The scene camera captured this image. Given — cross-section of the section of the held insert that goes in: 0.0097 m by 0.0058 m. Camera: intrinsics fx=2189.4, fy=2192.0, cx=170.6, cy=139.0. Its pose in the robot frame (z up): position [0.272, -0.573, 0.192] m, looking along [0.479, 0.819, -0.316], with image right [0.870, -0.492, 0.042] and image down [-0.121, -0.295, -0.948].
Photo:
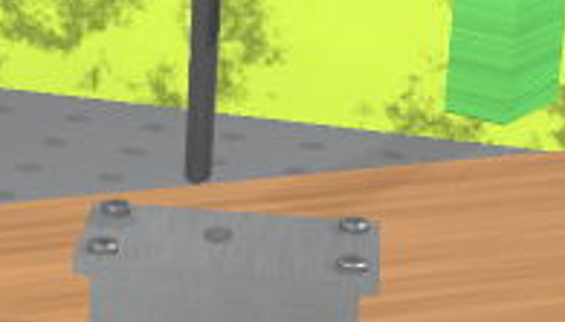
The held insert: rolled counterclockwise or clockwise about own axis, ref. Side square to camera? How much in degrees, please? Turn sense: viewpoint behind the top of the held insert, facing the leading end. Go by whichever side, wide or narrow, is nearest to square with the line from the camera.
Can't tell exactly from this view: somewhere between 9° clockwise and 20° counterclockwise. A closer look or another angle would help.
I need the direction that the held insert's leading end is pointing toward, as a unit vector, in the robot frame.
[0.01, 0.02, -1.00]
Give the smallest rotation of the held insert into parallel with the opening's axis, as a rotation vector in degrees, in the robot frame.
[-1, 1, 0]
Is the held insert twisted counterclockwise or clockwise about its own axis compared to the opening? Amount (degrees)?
Unclear from this view: probably between 24° clockwise and 5° counterclockwise. A closer look or another angle would help.
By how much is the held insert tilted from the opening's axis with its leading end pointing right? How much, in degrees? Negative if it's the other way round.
0
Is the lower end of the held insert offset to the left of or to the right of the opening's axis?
left
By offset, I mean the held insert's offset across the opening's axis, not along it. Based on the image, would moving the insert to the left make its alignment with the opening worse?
Yes
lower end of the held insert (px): (197, 176)
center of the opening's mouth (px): (217, 235)
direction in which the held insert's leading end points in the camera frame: [-0.04, 0.94, 0.33]
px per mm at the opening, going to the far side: 1.7
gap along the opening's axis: 11.6 mm
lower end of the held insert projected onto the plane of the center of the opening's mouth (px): (195, 229)
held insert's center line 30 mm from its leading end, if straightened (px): (204, 34)
